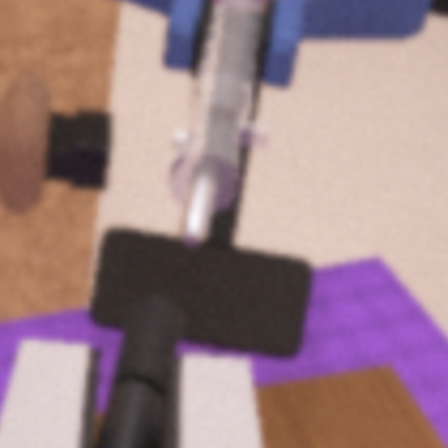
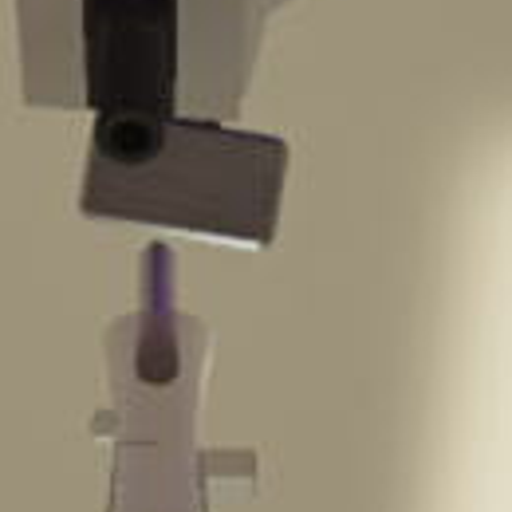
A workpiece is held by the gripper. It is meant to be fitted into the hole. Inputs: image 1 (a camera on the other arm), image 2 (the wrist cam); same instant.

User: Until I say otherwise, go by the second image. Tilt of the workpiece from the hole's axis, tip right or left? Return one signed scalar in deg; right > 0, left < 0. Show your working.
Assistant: Tip at [157, 247]
30 mm back along its center line: [157, 483]
If it were straight, that would be at [157, 484]
The difference has a component of 0.0 px left
At about 11.31 px/mm, that's 0.0 / 11.31 = 0.0 mm
Its rear end leans asin(0.0 / 30) = 0° that way
Answer: 0

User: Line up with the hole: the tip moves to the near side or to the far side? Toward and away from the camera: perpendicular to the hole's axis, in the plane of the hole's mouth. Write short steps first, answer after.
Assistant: Tip at [157, 247], hole at [130, 137]
Gap along the axis ≈ 10.8 mm
Pushed straight in, it lands at [157, 177]
Its miss has a component of 39.5 px to the far side
Scale that way ≈ 7.02 px/mm
Offset = 39.5 / 7.02 = 5.6 mm
Answer: Near side

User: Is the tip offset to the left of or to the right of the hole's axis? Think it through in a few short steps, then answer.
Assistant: Tip at [157, 247], hole at [130, 137]
Gap along the axis ≈ 10.8 mm
Pushed straight in, it lands at [157, 177]
Its miss has a component of 27.7 px right
Scale that way ≈ 9.28 px/mm
Offset = 27.7 / 9.28 = 3.0 mm
Answer: Right

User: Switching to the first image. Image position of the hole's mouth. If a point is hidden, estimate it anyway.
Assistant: [155, 316]

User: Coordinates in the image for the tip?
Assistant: [191, 239]

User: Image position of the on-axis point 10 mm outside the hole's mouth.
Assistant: [166, 270]

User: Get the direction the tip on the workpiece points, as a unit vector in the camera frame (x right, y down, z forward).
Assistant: [-0.15, 0.66, -0.73]

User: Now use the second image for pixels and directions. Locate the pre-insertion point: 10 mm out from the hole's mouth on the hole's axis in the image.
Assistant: [128, 201]

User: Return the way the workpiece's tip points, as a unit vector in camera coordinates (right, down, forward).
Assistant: [0.00, -0.65, 0.76]

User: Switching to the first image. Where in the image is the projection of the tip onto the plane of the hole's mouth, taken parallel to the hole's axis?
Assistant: [180, 289]

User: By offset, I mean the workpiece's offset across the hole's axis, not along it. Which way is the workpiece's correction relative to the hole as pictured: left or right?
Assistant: Left

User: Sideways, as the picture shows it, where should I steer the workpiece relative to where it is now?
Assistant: Further left
